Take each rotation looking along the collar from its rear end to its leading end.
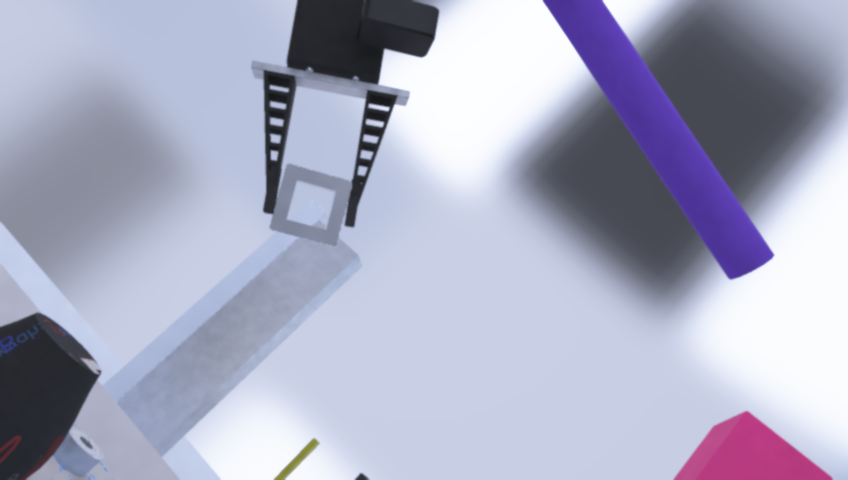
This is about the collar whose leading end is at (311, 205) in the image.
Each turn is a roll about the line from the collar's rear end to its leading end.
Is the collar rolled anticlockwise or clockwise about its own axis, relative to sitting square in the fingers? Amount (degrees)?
anticlockwise, 6°
